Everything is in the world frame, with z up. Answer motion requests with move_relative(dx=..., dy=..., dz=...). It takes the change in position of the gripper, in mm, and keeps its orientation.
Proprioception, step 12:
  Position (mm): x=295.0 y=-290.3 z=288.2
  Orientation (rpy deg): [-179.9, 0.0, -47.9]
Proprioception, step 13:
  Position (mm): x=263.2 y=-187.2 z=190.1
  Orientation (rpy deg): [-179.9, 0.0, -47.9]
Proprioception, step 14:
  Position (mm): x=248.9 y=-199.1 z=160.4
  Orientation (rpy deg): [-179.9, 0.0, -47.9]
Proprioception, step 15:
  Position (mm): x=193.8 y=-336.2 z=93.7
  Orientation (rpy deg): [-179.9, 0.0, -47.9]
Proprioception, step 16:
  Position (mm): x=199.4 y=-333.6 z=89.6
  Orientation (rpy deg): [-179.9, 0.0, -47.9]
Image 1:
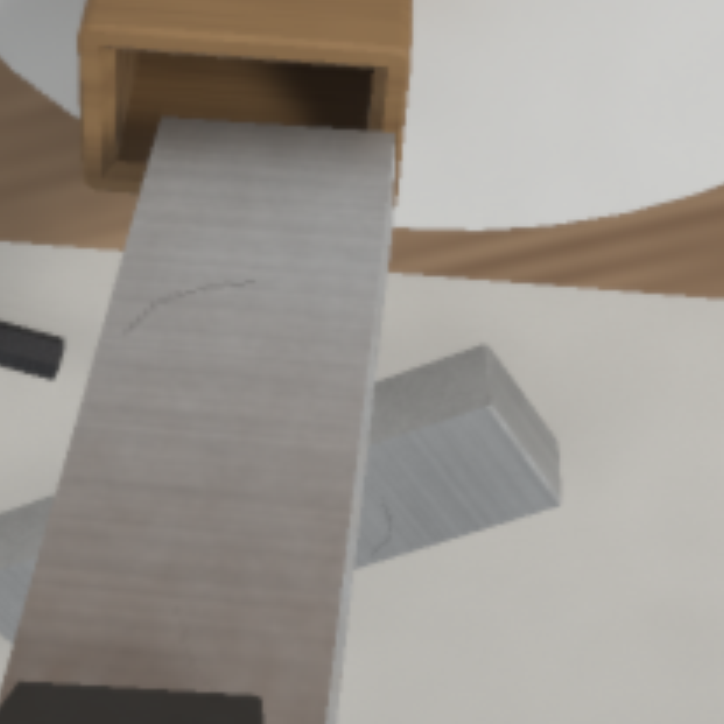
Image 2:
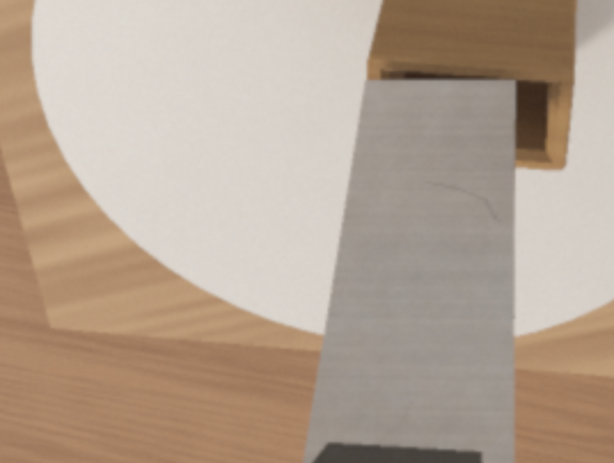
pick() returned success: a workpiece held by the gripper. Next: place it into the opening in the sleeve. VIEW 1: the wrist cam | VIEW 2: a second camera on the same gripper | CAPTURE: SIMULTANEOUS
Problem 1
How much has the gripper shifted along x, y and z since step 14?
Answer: x=-49.5 y=-134.5 z=-70.8
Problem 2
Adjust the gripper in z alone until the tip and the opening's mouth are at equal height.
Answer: move_relative(dx=0.0, dy=0.0, dz=-1.7)
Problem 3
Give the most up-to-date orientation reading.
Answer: [-179.9, 0.0, -47.9]
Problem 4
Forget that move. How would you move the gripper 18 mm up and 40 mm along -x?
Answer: move_relative(dx=-40.0, dy=0.0, dz=18.0)
